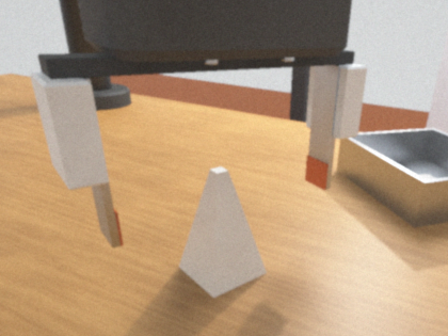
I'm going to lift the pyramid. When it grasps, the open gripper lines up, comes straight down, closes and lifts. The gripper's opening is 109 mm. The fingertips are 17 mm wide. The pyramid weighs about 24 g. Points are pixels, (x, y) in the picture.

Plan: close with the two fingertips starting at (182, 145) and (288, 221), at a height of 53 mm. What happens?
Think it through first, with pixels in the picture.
Way in: clear.
The fingers overlap it by 4 mm from their tips.
Width at the pads: 8 mm
Once gripped, the pads press on it about 15° from head-on.
Weight: about 24 g
Center of mass: (221, 242), 0 mm horizontally from the middle of where it's gripped
The pads can hold that.
Answer: It's held firmly, and lifts cleanly.
